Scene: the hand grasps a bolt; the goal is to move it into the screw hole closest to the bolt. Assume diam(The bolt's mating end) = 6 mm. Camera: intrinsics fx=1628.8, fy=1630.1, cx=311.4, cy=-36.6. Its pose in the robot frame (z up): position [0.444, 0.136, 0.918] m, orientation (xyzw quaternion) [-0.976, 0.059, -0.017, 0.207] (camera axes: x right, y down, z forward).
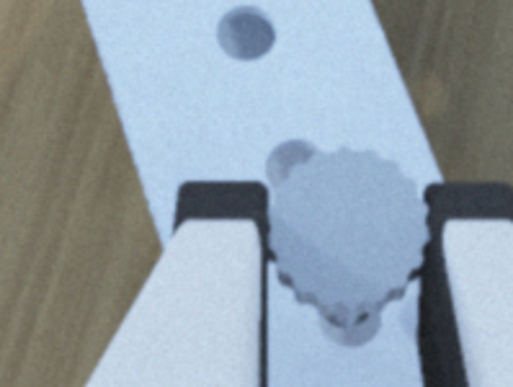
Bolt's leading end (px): x=345, y=300
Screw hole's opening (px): x=350, y=315
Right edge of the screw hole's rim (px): x=382, y=315
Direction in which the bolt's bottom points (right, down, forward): [0.01, 0.41, 0.91]
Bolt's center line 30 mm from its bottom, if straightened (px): x=354, y=225
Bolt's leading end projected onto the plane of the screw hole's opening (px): x=343, y=315
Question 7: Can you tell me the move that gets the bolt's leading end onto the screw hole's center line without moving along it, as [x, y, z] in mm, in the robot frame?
[0.7, -0.1, 0.0]
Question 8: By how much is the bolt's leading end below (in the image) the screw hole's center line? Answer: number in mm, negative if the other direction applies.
0.0
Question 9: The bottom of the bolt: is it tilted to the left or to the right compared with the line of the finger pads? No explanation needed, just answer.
Right
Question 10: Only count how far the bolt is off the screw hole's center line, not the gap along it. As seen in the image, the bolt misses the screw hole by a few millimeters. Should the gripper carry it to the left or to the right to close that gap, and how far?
To the right, 0.7 mm
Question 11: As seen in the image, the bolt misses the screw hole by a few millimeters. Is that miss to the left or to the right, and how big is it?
To the left, 0.7 mm
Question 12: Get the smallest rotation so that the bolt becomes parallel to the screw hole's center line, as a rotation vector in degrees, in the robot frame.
[0, 1, 0]
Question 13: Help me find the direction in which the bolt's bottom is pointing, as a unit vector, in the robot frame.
[0.02, 0.00, -1.00]
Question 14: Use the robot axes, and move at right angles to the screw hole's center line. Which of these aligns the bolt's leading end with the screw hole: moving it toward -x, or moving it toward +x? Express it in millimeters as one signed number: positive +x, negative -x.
0.7
